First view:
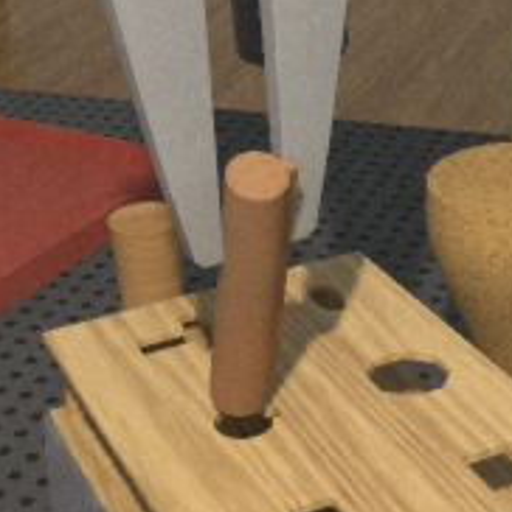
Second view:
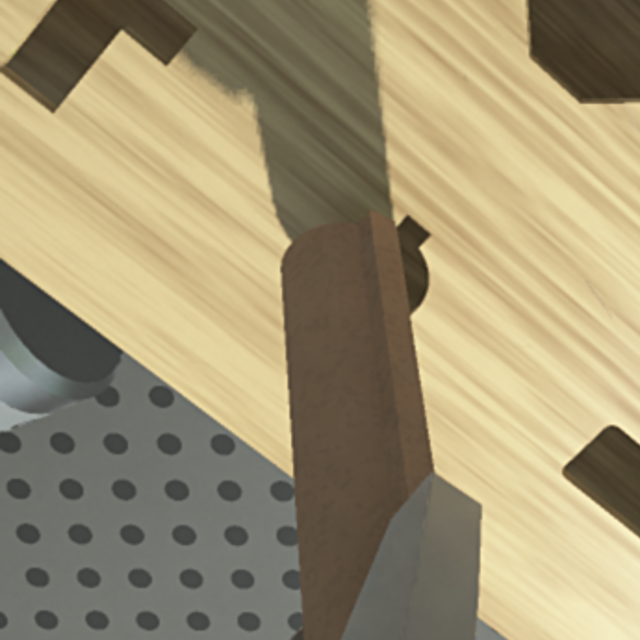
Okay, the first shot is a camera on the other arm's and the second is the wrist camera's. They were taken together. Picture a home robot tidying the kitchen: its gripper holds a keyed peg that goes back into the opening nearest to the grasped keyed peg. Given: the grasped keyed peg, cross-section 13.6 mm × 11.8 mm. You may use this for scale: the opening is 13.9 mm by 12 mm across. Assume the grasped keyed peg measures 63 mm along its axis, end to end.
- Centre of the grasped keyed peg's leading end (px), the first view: (237, 392)
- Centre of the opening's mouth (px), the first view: (243, 421)
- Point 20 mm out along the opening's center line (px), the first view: (236, 328)
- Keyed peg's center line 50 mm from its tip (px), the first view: (253, 223)
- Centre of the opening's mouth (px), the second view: (373, 274)
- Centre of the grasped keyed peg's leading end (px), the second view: (340, 262)
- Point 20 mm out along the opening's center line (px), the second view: (322, 356)
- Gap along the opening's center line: 4.2 mm
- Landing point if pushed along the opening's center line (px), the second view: (350, 247)
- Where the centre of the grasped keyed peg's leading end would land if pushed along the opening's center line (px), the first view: (239, 411)
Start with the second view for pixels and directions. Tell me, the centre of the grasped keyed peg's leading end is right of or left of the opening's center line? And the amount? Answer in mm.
Left, 2.1 mm
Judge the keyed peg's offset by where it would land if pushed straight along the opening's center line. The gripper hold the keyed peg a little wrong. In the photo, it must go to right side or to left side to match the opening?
Right side
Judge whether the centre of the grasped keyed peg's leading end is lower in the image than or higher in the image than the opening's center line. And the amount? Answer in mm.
Higher, 3.0 mm
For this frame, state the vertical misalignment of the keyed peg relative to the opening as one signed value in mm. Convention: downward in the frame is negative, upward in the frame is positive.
+3.0 mm
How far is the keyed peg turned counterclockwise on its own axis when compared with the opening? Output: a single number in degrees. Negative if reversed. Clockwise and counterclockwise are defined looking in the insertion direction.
5
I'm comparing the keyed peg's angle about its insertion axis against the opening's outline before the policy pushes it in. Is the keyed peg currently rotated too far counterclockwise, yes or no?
Yes.
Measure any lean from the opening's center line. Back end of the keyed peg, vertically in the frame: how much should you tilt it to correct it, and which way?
19°, up
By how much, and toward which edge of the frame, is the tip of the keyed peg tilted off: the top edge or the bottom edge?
19° toward the top edge
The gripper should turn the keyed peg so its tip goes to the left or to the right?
So the tip goes to the right.
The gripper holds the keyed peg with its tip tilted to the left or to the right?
The tip is tilted to the left.
